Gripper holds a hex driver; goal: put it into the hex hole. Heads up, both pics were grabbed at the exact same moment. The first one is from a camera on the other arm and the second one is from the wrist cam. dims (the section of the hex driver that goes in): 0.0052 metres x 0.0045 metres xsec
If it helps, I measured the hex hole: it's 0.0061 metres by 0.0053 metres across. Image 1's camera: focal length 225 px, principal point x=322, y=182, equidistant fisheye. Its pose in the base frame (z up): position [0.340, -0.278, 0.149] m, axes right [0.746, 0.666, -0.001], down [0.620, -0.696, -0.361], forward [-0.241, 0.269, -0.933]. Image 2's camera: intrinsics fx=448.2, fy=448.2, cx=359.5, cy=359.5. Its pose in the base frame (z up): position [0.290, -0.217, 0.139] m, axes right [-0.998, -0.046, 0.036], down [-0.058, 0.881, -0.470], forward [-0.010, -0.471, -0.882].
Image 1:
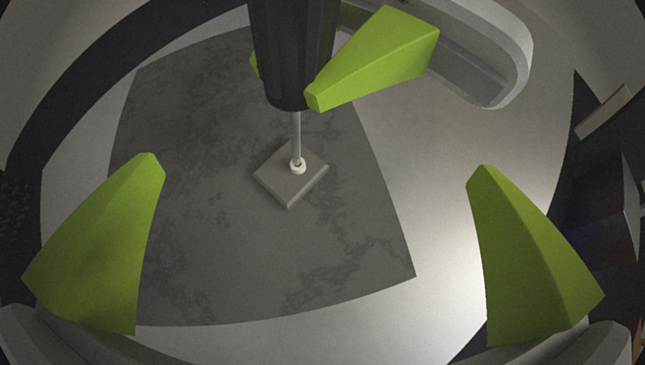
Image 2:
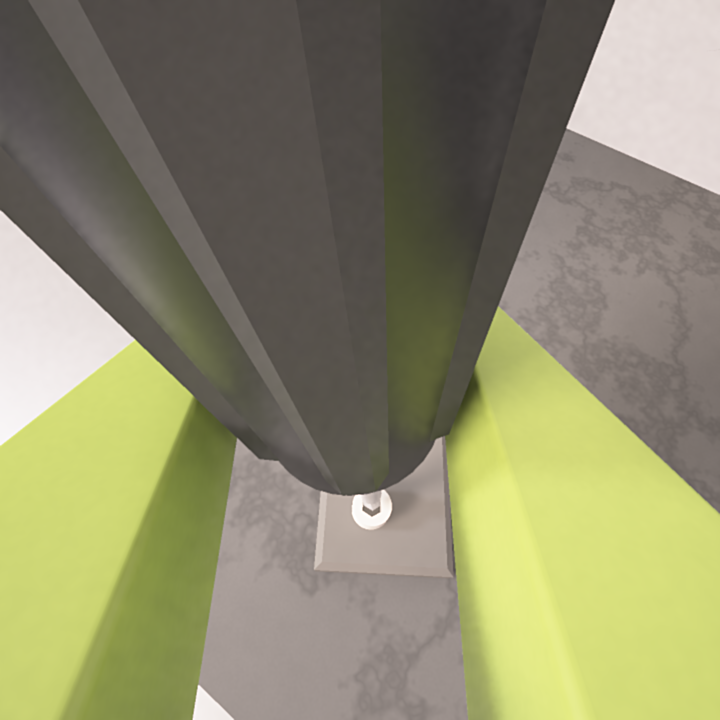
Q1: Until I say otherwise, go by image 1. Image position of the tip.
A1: x=296, y=162
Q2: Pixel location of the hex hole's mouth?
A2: x=297, y=163
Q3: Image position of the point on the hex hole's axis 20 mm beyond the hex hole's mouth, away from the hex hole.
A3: x=294, y=148
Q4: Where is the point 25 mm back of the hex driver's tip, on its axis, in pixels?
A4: x=295, y=144
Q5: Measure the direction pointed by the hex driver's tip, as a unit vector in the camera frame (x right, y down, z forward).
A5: [-0.09, 0.32, 0.94]
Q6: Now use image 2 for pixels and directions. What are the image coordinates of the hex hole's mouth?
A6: x=372, y=505
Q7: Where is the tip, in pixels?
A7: x=372, y=500
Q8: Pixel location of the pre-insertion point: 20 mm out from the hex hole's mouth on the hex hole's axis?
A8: x=377, y=489
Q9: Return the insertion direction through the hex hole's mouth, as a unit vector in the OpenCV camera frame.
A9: [-0.04, 0.47, 0.88]
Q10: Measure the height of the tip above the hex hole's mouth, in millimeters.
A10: 3 mm
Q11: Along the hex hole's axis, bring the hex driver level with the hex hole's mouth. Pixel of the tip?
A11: x=371, y=502
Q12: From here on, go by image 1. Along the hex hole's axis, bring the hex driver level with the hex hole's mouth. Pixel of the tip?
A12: x=296, y=164
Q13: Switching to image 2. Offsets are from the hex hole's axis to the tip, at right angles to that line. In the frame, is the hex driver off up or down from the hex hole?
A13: up
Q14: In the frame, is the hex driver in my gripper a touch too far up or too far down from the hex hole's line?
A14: up
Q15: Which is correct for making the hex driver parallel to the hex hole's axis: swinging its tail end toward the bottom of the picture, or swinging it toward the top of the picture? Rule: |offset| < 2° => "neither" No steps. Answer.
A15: neither
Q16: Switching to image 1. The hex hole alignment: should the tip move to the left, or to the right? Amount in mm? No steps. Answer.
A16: right, 1 mm
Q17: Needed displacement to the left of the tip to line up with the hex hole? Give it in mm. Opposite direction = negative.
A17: -1
